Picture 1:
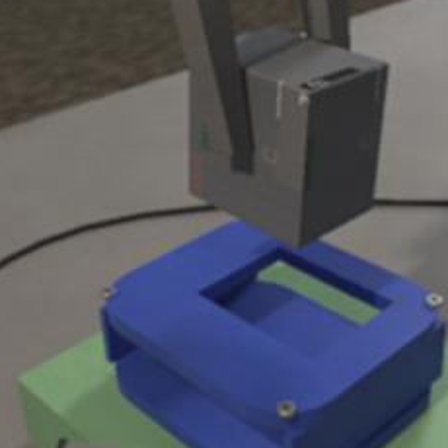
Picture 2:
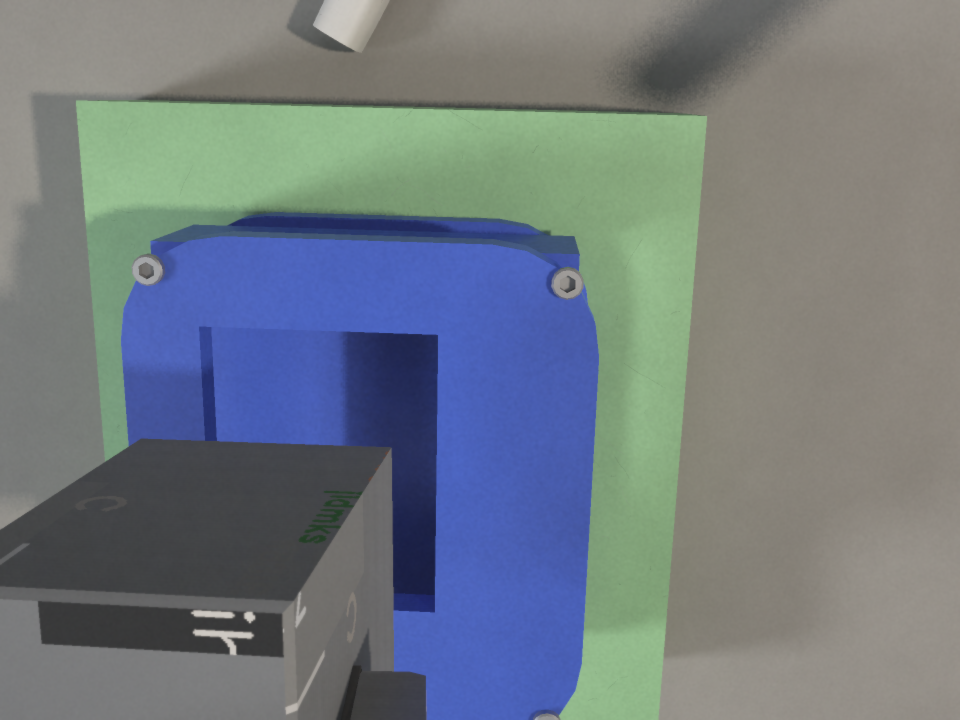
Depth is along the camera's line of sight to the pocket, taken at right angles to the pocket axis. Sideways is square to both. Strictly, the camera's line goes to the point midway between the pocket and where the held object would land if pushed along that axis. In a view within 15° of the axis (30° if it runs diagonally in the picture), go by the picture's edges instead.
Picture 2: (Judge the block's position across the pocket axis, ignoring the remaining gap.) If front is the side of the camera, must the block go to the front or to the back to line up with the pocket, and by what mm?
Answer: To the front, 4.7 mm.
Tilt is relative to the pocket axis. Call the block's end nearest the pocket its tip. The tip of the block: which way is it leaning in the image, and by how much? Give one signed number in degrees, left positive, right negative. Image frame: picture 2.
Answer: -4°
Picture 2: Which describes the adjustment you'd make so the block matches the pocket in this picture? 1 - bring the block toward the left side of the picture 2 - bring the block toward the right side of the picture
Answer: 1
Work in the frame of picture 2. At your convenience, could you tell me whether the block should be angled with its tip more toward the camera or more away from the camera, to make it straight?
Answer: Toward
